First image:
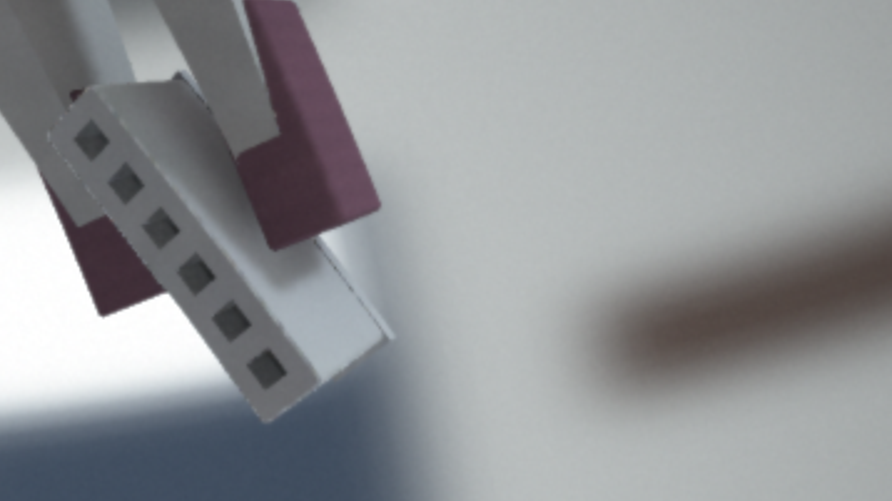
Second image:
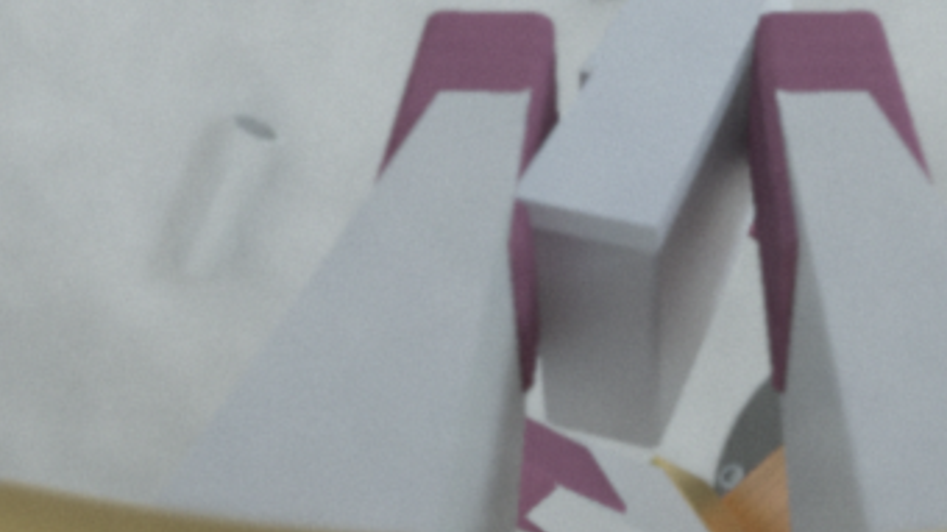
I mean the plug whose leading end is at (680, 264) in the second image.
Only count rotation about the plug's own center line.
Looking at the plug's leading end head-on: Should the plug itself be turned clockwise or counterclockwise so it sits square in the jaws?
Clockwise

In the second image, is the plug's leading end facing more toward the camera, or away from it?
Away

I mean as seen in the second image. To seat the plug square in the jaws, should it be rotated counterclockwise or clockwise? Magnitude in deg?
Counterclockwise, 18°

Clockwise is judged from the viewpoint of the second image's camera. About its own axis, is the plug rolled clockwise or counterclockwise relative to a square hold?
Clockwise
